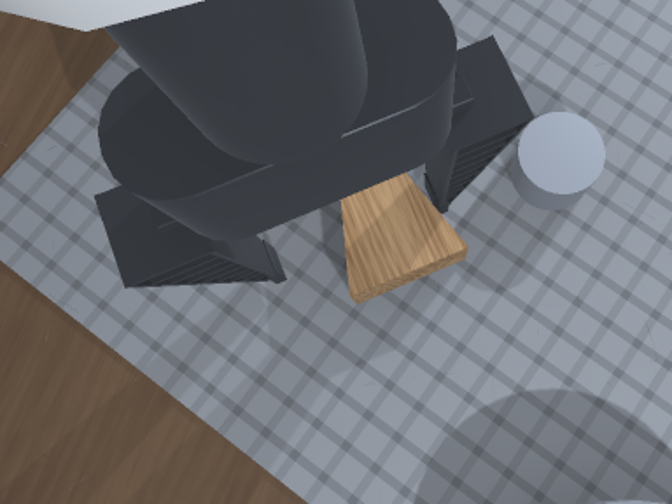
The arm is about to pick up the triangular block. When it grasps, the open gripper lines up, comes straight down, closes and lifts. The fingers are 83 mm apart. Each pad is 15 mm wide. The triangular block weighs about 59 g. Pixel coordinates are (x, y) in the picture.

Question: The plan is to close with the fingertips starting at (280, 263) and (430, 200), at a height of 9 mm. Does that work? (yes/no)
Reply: yes
